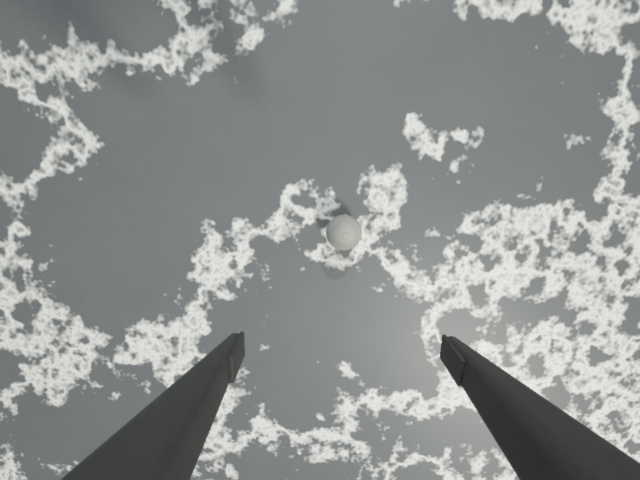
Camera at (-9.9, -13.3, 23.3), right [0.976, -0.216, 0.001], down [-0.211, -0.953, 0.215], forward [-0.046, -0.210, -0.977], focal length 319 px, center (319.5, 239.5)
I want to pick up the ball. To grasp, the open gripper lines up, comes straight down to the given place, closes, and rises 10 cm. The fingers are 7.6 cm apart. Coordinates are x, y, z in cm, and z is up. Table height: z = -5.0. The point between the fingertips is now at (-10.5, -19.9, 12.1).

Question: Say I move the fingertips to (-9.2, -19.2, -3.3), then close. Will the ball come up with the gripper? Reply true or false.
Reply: true

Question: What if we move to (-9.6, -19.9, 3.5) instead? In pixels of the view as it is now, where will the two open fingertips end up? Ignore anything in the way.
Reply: (288, 269) and (405, 271)

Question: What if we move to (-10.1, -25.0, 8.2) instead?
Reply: (293, 385) and (434, 387)

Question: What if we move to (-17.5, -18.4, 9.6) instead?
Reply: (101, 314) and (264, 316)

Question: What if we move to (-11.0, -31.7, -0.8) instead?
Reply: (309, 385) and (397, 386)
